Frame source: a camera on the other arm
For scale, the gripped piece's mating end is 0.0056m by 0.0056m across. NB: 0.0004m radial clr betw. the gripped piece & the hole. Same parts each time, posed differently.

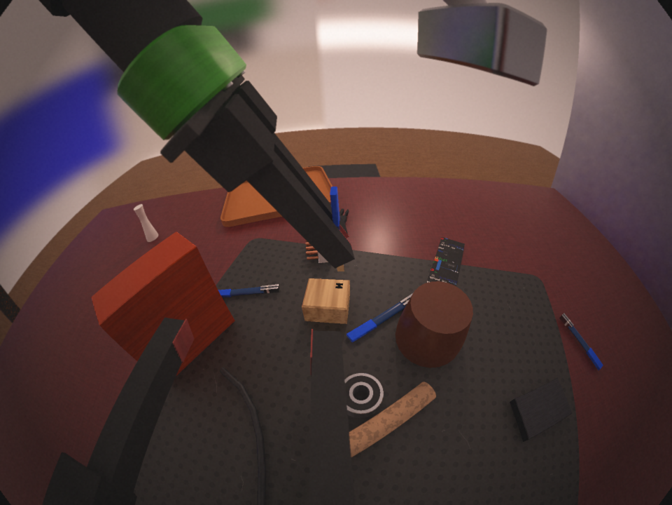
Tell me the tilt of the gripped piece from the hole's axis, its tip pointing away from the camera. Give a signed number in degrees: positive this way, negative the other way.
9

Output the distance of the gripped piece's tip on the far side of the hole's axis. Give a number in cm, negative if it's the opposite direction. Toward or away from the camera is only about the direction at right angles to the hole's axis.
-0.2

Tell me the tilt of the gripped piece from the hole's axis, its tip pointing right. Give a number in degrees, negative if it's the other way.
2

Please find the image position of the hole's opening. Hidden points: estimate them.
(339, 285)

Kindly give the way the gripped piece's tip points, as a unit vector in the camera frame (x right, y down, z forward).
[0.08, 0.64, 0.76]

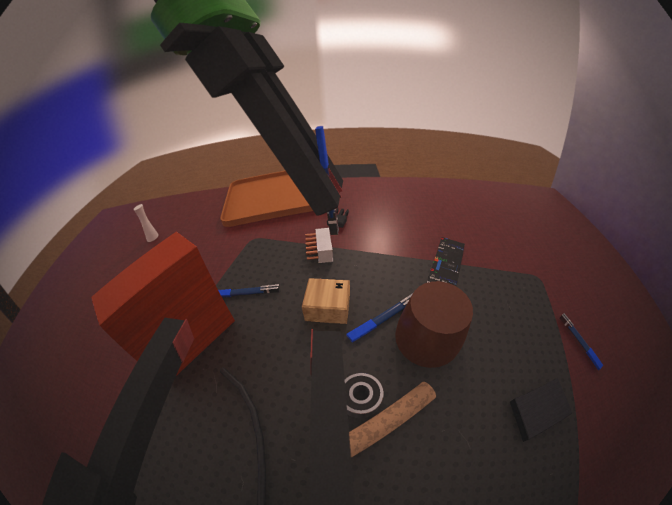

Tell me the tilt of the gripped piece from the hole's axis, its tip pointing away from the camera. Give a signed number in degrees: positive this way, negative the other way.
-2

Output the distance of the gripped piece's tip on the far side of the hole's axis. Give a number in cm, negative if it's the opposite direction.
0.0

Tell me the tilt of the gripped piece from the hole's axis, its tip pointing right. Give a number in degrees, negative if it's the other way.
4

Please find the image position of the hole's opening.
(339, 285)

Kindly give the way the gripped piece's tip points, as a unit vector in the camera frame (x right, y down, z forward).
[0.12, 0.77, 0.62]

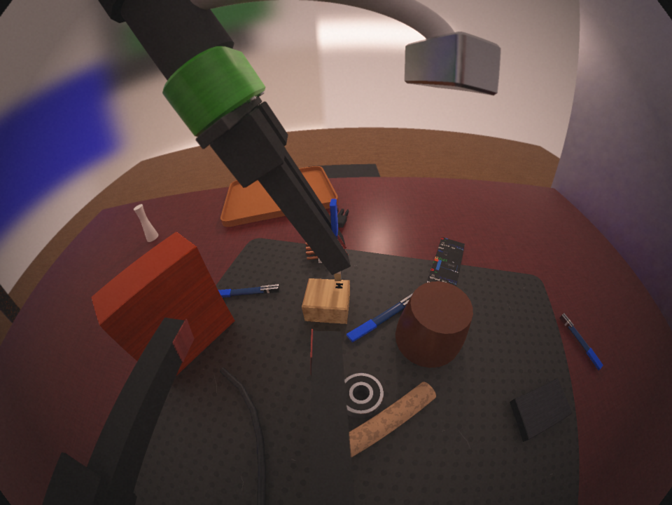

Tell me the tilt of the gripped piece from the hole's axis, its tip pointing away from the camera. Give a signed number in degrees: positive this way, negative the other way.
3

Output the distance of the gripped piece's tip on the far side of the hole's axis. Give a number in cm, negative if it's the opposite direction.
0.2

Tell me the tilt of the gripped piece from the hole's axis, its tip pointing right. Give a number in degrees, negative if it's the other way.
0

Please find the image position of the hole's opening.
(339, 285)

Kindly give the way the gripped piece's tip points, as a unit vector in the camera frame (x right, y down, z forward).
[0.05, 0.73, 0.68]

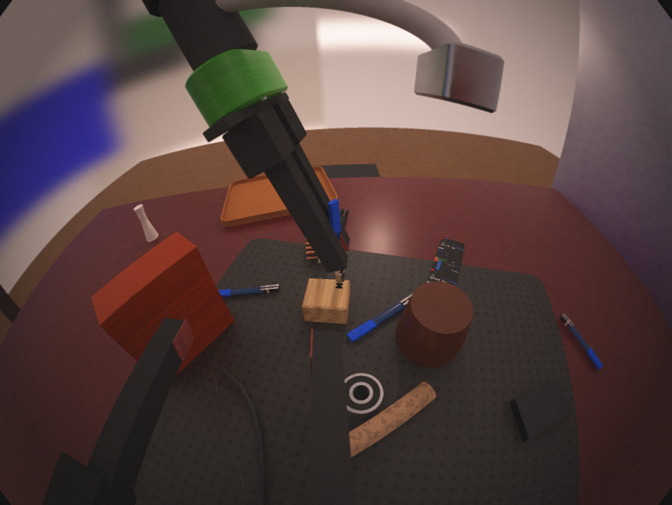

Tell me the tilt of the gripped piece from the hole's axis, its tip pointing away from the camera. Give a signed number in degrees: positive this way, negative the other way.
-3

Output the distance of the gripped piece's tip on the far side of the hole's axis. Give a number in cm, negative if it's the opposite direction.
0.2

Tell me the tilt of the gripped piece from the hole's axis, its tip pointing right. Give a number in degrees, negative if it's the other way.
2

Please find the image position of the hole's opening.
(339, 285)

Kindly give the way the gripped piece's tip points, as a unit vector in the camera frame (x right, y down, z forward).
[0.08, 0.79, 0.61]
